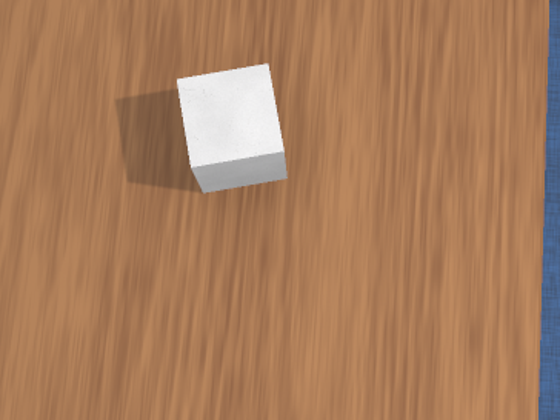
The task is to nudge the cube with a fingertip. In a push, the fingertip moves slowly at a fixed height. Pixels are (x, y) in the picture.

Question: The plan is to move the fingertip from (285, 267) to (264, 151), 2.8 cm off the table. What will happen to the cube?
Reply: It slides, and turns counterclockwise by about 15° (seen from above).

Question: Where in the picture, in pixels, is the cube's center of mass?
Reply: (234, 131)
